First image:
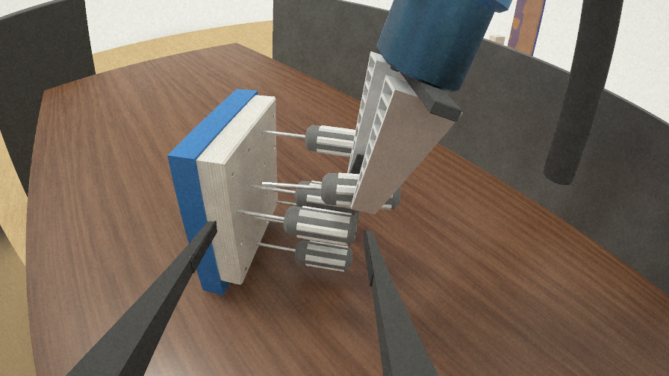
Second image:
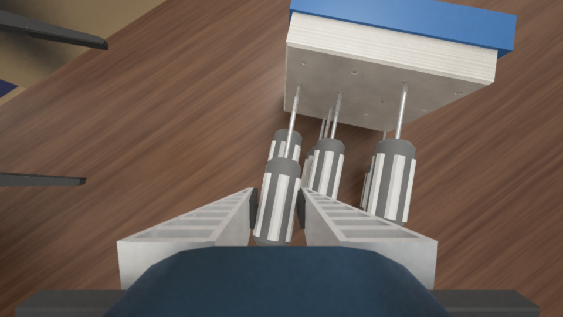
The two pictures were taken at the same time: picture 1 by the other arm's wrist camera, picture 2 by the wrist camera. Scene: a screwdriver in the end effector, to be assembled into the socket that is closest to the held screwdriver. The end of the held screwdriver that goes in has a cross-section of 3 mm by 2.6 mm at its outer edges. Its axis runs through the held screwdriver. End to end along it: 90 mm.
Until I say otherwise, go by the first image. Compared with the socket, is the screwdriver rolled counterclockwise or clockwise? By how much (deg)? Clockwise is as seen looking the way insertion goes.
Hard to tell from this view: probably between 40° clockwise and 16° counterclockwise. A closer look or another angle would help.
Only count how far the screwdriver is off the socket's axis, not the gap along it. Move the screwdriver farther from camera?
No
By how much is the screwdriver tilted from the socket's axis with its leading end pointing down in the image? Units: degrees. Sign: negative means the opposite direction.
4
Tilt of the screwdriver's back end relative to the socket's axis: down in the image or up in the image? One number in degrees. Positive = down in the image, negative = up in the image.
-4
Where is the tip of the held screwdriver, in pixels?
[262, 184]
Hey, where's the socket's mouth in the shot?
[232, 174]
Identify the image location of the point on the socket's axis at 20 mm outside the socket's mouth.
[260, 178]
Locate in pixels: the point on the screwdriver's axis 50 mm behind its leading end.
[337, 189]
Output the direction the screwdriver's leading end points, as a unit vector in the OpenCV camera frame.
[-0.99, -0.07, 0.10]
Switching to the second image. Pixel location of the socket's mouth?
[303, 62]
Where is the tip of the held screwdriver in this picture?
[296, 97]
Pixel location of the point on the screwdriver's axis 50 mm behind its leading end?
[282, 175]
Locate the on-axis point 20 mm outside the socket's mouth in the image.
[297, 93]
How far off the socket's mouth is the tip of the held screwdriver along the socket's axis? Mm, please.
21.0 mm
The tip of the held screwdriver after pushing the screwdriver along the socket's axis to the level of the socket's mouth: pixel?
[303, 66]
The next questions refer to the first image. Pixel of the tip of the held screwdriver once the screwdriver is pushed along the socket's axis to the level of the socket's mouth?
[233, 179]
